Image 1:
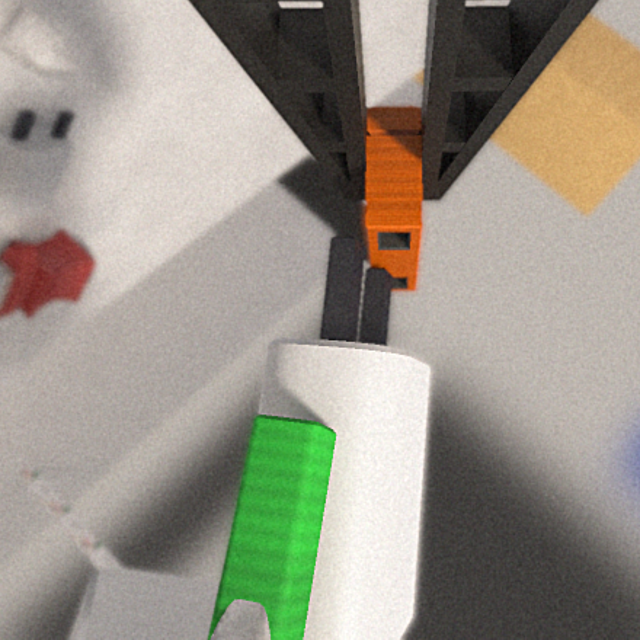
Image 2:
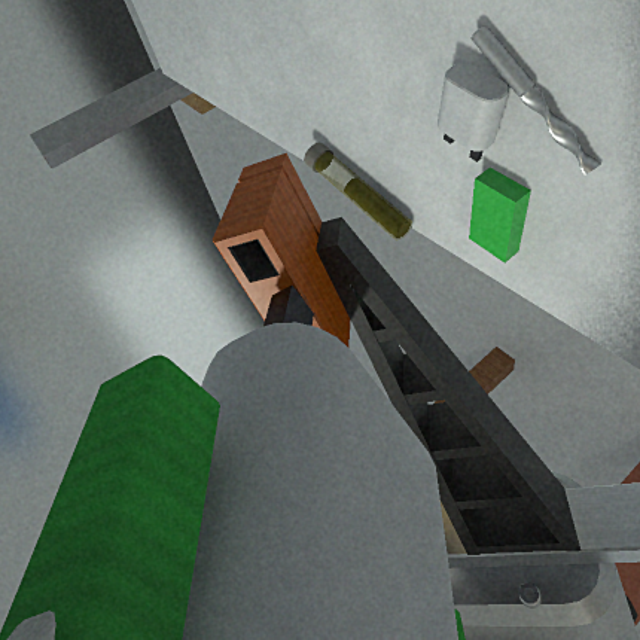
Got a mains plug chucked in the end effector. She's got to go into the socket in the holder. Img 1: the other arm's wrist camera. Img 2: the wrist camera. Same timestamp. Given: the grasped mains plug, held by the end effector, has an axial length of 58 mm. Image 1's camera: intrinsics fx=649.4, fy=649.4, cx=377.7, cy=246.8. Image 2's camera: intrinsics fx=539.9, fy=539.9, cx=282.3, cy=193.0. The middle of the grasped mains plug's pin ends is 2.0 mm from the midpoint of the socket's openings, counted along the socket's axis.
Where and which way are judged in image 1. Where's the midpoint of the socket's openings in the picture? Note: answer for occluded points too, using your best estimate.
(394, 264)
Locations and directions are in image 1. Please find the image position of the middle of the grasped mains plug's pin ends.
(365, 256)
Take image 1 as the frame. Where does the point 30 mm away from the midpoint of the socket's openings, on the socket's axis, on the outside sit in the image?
(394, 432)
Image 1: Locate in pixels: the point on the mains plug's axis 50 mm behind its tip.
(334, 576)
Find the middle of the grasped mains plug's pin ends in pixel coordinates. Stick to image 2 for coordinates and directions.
(330, 350)
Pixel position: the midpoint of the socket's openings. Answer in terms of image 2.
(283, 309)
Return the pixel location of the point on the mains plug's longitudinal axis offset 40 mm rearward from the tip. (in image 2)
(305, 612)
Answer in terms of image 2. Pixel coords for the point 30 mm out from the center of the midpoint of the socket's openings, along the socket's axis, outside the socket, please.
(244, 488)
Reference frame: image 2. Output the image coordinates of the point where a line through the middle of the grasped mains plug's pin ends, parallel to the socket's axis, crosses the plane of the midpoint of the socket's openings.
(331, 340)
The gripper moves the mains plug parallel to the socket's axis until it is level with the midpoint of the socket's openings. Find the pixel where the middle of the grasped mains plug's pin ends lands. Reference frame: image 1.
(365, 245)
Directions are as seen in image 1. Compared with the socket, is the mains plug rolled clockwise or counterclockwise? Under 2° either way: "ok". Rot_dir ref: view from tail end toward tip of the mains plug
counterclockwise
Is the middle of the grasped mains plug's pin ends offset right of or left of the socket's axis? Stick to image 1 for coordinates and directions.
left
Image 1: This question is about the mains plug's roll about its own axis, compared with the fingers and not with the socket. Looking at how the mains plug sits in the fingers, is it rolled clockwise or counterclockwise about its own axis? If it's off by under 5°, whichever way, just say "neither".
neither
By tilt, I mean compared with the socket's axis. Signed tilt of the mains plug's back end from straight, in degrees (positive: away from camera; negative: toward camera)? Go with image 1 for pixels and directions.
+8°
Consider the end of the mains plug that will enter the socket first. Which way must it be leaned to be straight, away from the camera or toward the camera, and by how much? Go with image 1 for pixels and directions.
Away from the camera, 8°
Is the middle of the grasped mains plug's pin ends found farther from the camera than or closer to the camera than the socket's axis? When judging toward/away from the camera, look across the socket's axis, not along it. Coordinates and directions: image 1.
closer
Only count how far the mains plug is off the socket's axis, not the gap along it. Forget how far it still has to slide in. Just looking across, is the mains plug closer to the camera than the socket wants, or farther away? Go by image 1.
closer
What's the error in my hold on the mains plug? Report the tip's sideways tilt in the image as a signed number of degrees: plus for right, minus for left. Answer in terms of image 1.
5°
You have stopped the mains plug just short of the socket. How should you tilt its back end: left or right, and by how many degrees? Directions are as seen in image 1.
Right, 5°
